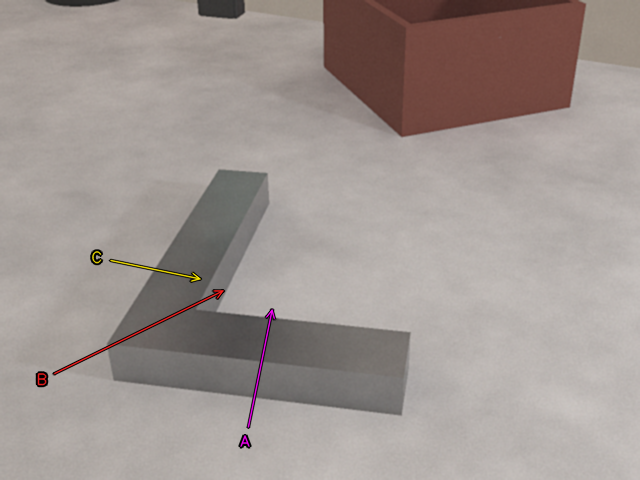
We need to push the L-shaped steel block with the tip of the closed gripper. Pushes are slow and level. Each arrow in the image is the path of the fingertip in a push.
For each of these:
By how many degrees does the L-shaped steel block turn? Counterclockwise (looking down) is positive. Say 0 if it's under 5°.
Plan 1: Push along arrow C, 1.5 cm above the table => 0
